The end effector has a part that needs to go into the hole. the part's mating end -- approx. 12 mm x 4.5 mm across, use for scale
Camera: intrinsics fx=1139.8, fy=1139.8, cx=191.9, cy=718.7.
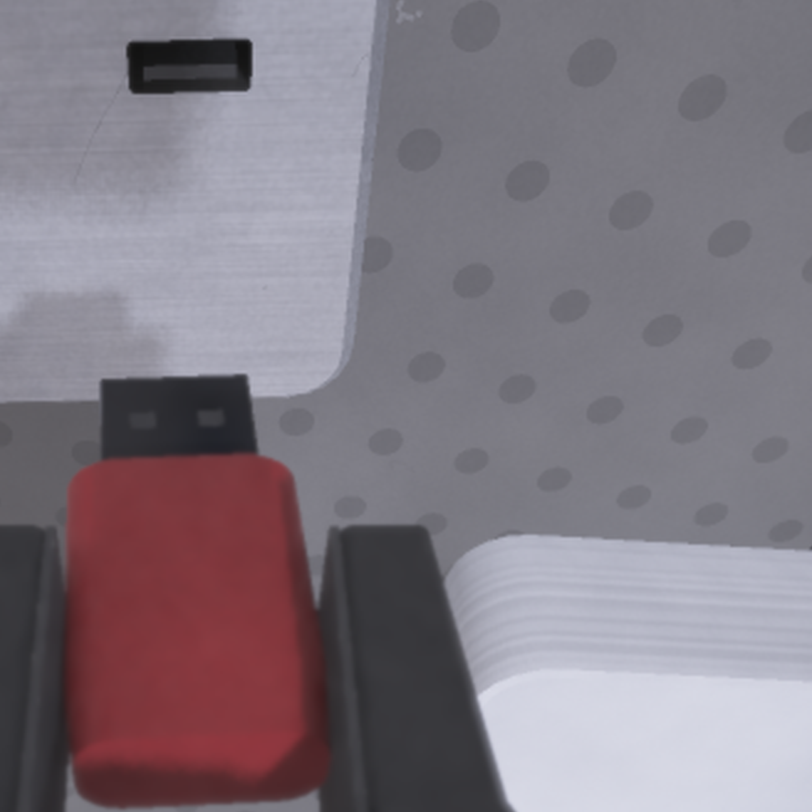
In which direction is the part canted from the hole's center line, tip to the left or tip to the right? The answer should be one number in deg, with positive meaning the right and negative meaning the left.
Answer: -3
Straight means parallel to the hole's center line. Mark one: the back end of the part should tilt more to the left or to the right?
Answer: left
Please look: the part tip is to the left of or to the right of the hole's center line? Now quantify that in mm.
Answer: Left, 1.2 mm
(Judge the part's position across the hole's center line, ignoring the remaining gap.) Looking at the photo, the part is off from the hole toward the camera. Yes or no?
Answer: No
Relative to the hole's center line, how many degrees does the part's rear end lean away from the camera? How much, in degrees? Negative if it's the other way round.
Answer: -3
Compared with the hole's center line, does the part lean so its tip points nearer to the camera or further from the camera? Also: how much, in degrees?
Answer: Further, 3 degrees
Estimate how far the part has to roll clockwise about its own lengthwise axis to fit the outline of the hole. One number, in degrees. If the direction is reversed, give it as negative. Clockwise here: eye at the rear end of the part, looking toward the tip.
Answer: -2
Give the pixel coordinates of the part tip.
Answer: (174, 397)
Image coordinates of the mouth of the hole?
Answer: (189, 66)
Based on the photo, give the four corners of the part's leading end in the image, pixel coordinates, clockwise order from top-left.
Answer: (99, 377), (248, 372), (246, 417), (102, 423)
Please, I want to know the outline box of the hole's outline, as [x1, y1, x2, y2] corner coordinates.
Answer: [125, 37, 252, 94]
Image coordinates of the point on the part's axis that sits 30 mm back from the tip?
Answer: (194, 679)
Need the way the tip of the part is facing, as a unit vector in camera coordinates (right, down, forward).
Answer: [-0.05, -0.79, 0.61]
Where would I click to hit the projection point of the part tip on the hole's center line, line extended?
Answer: (188, 360)
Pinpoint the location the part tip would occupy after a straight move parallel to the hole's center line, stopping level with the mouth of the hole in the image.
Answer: (178, 103)
